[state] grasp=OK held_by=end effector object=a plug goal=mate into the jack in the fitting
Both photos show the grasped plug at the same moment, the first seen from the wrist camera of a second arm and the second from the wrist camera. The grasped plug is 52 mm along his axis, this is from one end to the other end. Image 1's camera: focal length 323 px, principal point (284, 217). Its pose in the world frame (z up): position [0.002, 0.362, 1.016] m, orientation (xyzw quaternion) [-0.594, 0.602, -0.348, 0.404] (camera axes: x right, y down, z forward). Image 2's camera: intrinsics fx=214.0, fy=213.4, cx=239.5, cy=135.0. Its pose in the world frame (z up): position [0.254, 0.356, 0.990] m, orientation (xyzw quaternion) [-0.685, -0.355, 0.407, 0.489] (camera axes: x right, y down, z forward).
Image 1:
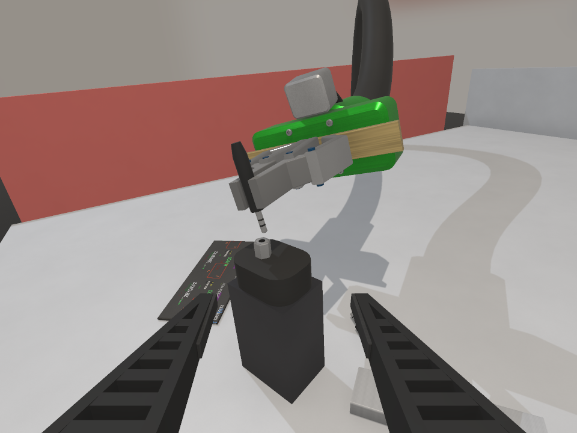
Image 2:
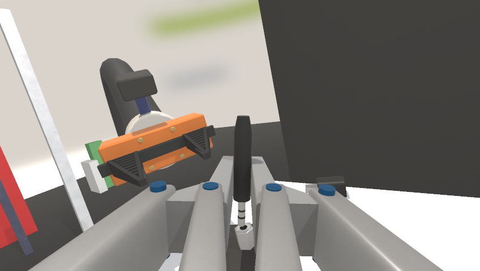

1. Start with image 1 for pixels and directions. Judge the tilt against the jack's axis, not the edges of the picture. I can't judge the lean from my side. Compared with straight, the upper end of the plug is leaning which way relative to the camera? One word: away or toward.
away

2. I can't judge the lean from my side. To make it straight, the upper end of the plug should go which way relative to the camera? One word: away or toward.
toward

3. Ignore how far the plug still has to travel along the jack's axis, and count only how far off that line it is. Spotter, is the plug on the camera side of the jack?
No

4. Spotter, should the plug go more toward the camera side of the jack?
Yes

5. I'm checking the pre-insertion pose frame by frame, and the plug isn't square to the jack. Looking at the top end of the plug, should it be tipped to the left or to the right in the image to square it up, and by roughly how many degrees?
To the right, about 11°

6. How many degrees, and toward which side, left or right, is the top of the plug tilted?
11 degrees, left

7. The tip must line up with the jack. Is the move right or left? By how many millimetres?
2.2 mm left

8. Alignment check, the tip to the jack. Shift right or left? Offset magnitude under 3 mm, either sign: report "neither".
neither
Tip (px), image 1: (264, 232)
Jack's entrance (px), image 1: (261, 240)
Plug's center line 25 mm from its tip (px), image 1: (251, 191)
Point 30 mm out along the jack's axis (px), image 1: (256, 191)
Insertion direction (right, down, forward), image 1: [0.07, 0.90, 0.43]
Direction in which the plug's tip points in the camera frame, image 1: [0.27, 0.91, 0.32]
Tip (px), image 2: (241, 225)
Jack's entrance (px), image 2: (243, 227)
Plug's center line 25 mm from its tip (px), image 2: (242, 175)
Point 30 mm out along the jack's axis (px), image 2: (230, 171)
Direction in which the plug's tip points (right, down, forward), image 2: [-0.01, 0.98, 0.19]
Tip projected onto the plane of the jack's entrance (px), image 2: (243, 232)
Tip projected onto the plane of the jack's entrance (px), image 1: (265, 238)
